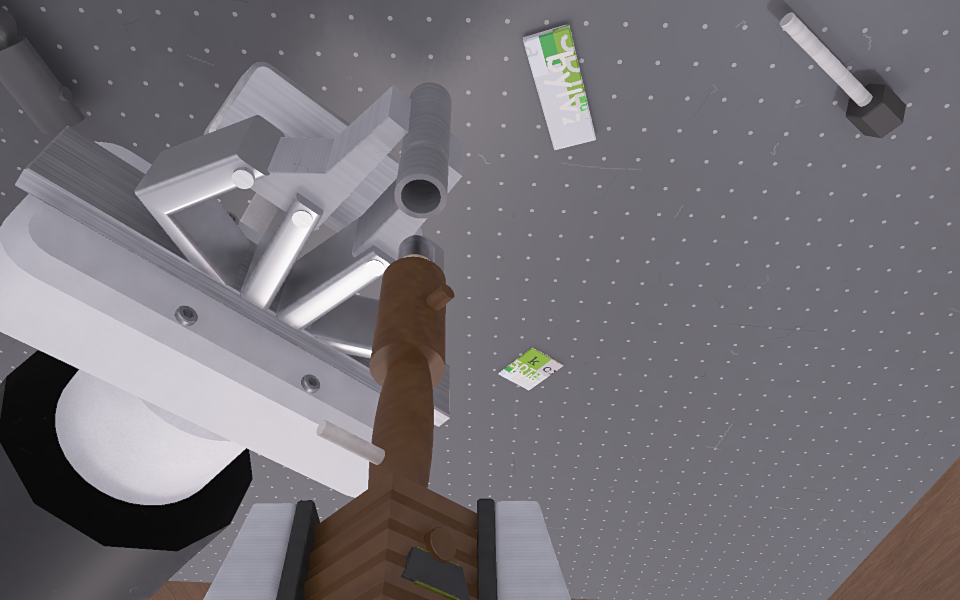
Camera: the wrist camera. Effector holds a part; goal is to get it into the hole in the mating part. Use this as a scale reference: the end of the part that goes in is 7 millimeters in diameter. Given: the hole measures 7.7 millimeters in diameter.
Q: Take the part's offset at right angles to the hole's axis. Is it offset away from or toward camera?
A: Away
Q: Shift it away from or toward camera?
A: Toward
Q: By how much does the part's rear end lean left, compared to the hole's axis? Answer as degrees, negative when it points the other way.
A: -0.7
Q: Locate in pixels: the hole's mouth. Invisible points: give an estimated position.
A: [420, 196]
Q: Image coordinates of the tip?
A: [416, 247]
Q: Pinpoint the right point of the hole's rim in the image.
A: [440, 199]
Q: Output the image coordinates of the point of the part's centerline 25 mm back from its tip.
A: [409, 336]
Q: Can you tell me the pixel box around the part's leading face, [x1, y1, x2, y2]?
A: [402, 235, 431, 258]
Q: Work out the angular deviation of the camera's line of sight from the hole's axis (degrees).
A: 32.6
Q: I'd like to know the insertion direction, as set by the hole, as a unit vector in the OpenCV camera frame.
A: [-0.01, -0.65, 0.76]
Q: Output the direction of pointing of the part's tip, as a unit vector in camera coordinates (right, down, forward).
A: [-0.02, -0.65, 0.76]
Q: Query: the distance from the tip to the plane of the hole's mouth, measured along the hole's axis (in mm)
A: 5
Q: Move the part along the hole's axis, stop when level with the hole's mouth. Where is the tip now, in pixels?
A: [418, 231]
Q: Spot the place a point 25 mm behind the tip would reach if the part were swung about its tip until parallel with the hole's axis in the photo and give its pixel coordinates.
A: [408, 336]
